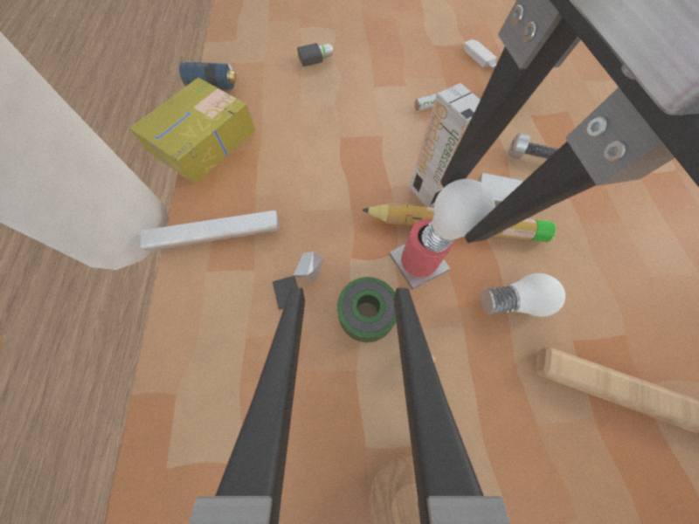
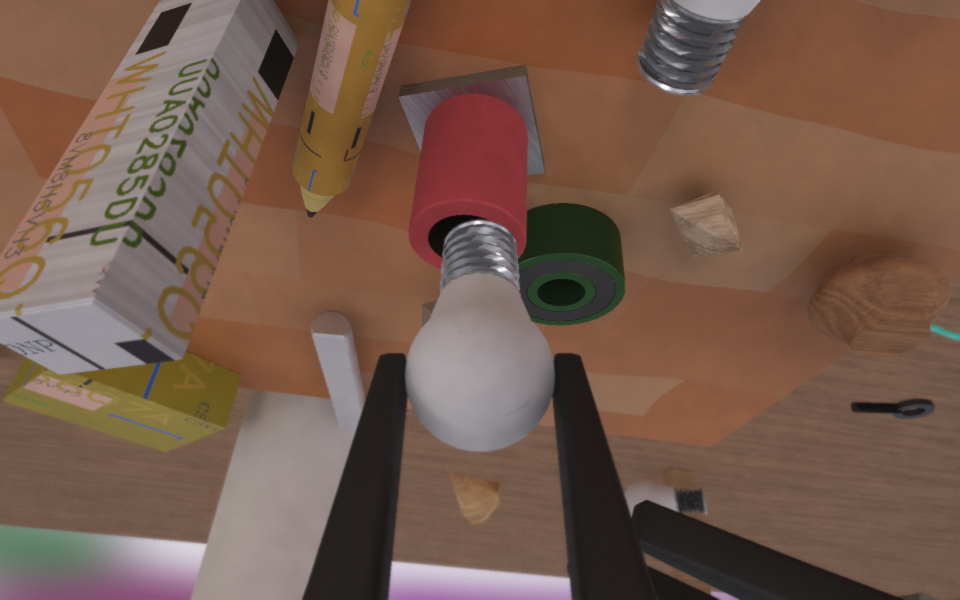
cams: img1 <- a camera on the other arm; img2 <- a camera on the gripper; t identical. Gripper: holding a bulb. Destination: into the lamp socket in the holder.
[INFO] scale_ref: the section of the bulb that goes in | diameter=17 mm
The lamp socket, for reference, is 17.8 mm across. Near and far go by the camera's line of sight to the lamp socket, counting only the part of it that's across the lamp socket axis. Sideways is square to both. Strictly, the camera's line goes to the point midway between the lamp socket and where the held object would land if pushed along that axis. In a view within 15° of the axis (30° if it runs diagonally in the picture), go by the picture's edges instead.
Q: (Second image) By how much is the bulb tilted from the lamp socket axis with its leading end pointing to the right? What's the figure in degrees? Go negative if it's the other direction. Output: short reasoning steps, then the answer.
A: Leading end at (480, 245)
30 mm back along its center line: (480, 353)
If it were straight, that would be at (471, 364)
The difference has a component of 7.0 px to the right
At about 5.13 px/mm, that's 7.0 / 5.13 = 1.4 mm
Its back end leans asin(1.4 / 30) = 3° that way, so its leading end points to the left
So: -3
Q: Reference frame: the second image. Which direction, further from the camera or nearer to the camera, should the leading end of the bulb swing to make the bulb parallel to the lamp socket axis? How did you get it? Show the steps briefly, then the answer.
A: If it were straight, the bulb would be seen about 51° from end-on
It's seen about 43° from end-on
Its back end leans 51 - 43 = 8° nearer to the camera, so its leading end points further from the camera
So: Nearer
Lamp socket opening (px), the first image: (432, 236)
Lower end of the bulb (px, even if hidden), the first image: (434, 240)
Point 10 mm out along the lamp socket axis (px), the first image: (436, 228)
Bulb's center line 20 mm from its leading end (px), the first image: (449, 223)
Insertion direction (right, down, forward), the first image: [0.00, 0.40, 0.92]
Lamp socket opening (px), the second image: (467, 241)
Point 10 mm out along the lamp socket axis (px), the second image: (464, 276)
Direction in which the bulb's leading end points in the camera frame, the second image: [0.00, -0.75, 0.67]
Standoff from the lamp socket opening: 1.3 mm
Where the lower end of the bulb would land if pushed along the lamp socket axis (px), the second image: (480, 241)
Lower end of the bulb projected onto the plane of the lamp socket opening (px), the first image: (434, 241)
